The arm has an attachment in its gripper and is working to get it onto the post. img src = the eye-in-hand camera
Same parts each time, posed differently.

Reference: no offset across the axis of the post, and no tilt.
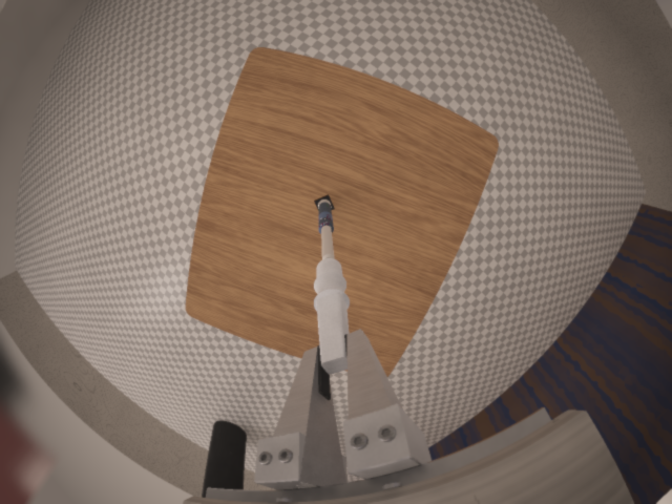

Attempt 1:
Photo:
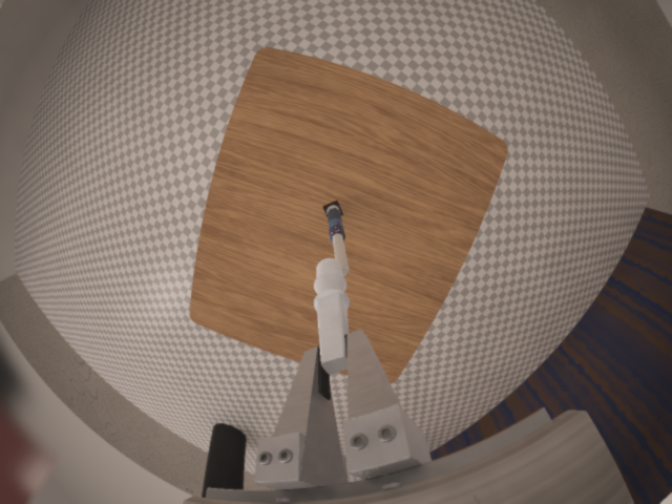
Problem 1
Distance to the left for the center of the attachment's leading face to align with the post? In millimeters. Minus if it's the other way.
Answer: -9.0
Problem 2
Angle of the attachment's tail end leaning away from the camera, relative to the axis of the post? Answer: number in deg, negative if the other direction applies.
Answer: 0
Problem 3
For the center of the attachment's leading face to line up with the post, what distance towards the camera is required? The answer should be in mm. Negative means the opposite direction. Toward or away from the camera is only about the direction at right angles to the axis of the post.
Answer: -5.1
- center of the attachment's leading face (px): [329, 268]
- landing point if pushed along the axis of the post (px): [328, 267]
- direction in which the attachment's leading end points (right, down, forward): [-0.06, -0.47, 0.88]
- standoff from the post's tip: 2.3 mm

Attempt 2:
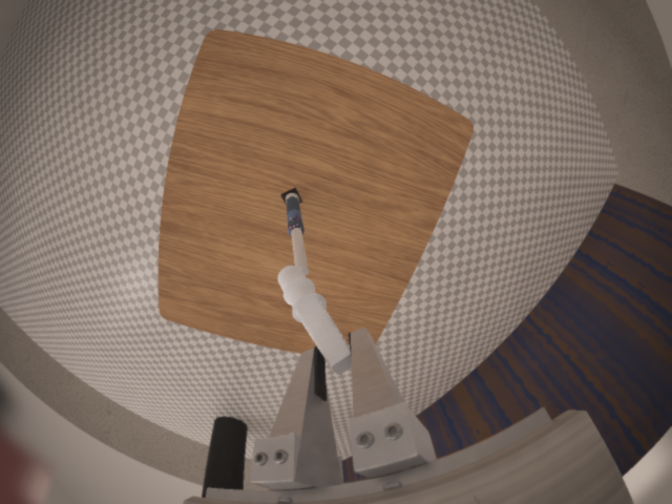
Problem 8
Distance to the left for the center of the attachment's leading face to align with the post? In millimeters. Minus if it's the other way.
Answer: -8.5
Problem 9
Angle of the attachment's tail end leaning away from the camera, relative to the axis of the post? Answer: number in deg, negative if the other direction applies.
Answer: -8
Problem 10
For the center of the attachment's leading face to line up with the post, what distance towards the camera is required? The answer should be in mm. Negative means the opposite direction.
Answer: -2.2
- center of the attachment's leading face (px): [290, 276]
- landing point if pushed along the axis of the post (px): [289, 272]
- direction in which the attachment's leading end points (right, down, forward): [-0.43, -0.40, 0.81]
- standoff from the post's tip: 4.4 mm

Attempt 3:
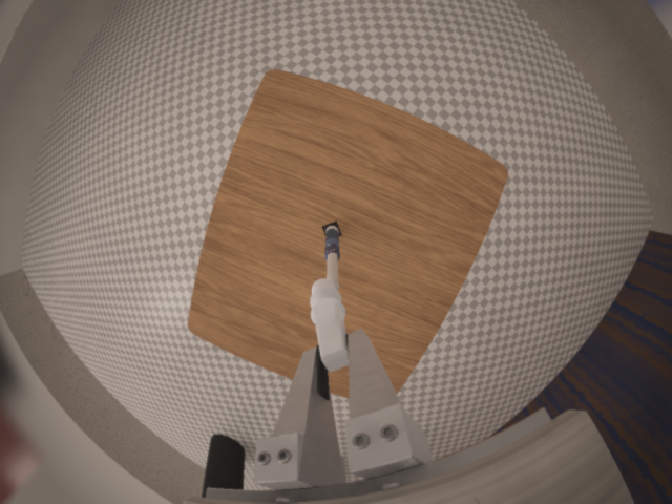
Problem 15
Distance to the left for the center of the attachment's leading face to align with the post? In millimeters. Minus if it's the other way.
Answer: -6.1
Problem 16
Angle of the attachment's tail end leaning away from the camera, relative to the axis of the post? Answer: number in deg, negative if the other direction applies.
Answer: -9
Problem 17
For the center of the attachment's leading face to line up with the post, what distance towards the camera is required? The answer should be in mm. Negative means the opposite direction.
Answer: 0.0
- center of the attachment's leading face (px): [323, 289]
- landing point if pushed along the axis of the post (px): [323, 288]
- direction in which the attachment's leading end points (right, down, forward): [-0.11, -0.24, 0.96]
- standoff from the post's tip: 1.5 mm
